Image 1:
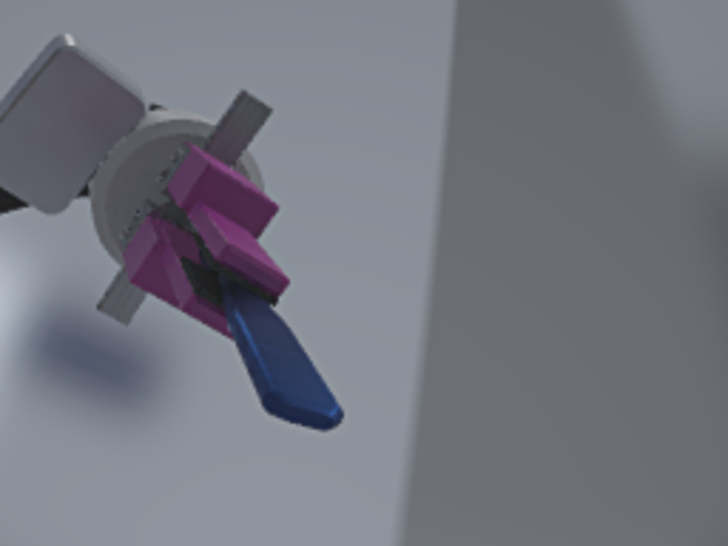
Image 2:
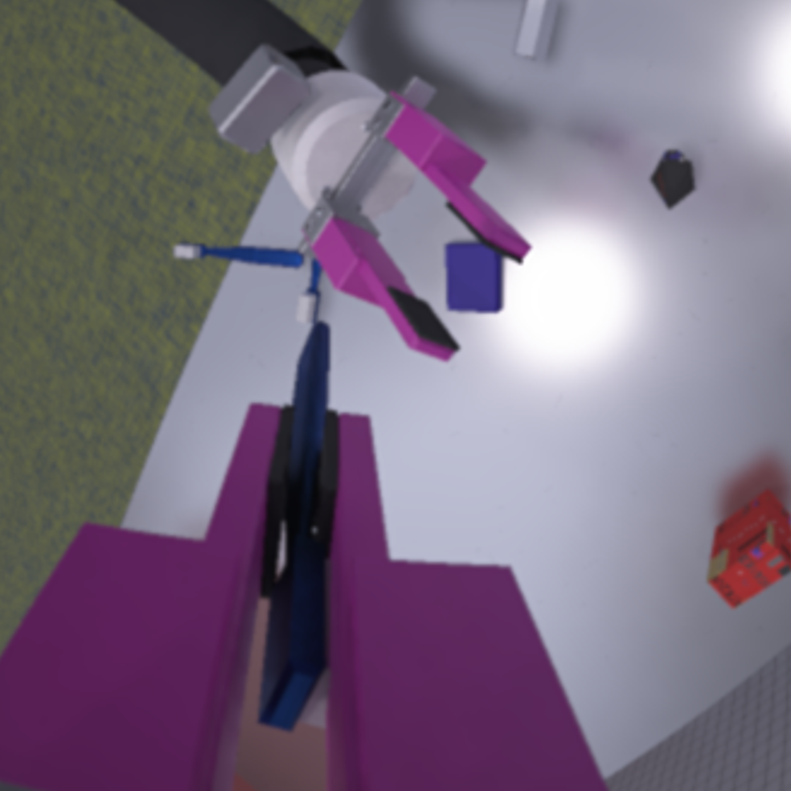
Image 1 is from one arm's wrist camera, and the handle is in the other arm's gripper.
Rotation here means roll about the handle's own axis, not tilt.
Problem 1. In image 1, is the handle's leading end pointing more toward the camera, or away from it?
toward
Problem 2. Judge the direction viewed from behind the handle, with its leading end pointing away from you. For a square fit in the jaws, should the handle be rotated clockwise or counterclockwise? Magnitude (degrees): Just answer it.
counterclockwise, 16°
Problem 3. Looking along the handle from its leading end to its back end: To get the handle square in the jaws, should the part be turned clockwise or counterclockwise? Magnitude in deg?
clockwise, 16°
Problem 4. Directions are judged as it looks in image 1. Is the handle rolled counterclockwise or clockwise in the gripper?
counterclockwise
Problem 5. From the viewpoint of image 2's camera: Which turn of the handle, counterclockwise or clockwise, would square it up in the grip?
counterclockwise
